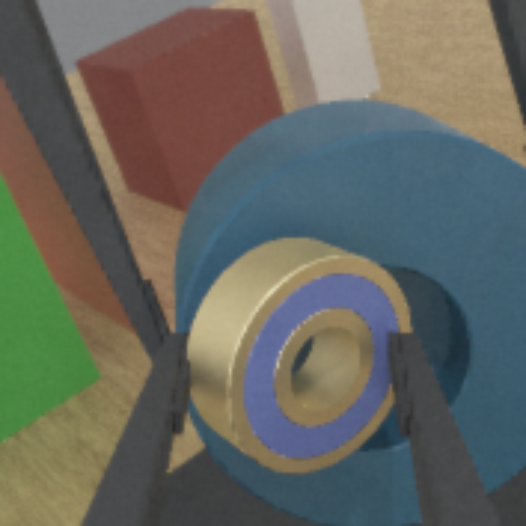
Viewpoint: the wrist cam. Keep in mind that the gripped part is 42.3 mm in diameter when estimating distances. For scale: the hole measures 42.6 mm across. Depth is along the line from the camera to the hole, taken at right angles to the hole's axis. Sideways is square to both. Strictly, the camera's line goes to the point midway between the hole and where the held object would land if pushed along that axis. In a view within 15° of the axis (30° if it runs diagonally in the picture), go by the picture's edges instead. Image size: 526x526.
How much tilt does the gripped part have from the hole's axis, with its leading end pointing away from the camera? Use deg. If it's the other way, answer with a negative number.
-12

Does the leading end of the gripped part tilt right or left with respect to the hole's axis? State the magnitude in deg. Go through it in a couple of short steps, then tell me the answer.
Leading end at (281, 343)
10 mm back along its center line: (312, 360)
If it were straight, that would be at (287, 363)
The difference has a component of 23.3 px right
At about 5.41 px/mm, that's 23.3 / 5.41 = 4.3 mm
Its rear end leans asin(4.3 / 10) = 25° that way, so its leading end points left
Answer: left, 25°

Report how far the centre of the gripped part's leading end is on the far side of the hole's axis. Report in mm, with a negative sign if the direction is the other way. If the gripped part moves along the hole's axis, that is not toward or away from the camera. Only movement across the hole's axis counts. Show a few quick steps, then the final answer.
Leading end at (281, 343), hole at (373, 364)
Gap along the axis ≈ 11.0 mm
Pushed straight in, it lands at (274, 323)
Its miss has a component of 76.4 px towards the camera
Scale that way ≈ 4.38 px/mm
Offset = 76.4 / 4.38 = 17.4 mm
Answer: -17.4
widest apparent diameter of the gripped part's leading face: 217 px
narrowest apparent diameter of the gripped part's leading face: 164 px
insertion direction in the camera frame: [-0.11, -0.37, 0.92]
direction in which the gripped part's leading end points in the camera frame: [-0.57, -0.31, 0.76]
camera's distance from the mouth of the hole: 19.2 cm
